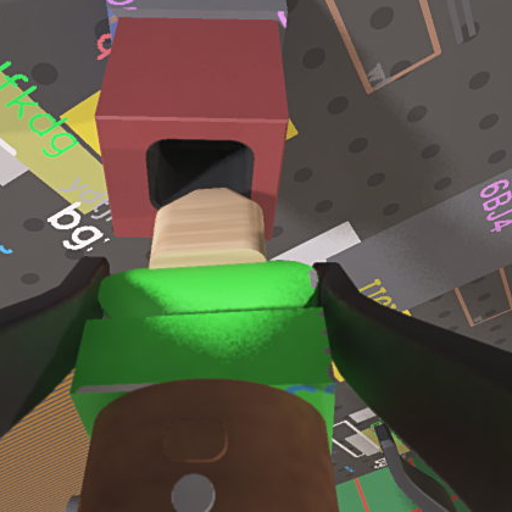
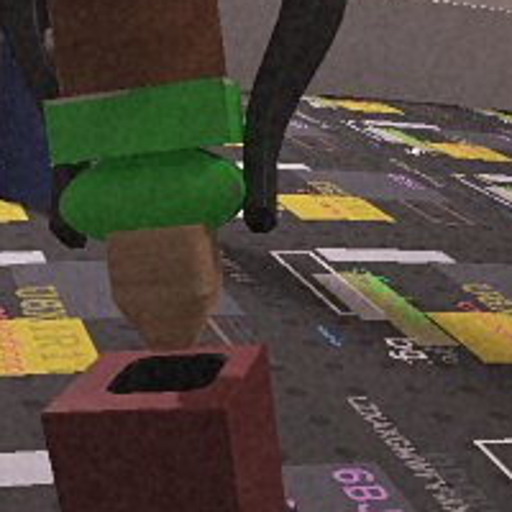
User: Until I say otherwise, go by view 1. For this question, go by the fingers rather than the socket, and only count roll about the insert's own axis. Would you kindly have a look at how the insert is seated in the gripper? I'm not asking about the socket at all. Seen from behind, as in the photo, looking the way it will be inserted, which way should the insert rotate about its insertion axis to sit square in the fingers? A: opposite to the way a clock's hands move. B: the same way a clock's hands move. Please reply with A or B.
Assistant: B

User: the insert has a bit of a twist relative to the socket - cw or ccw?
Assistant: ccw

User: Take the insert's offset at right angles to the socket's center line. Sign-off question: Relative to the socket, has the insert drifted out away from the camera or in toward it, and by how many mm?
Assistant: Out away from the camera, 2 mm

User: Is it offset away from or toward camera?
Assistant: Away

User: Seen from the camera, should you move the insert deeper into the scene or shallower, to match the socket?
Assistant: Shallower

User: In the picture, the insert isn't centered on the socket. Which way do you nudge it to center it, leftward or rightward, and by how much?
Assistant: Leftward, 3 mm

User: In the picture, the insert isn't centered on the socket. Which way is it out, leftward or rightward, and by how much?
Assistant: Rightward, 3 mm

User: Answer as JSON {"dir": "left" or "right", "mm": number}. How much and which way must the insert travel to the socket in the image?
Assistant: {"dir": "left", "mm": 3}

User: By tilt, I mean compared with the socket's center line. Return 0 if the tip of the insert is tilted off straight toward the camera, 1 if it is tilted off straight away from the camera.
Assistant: 1
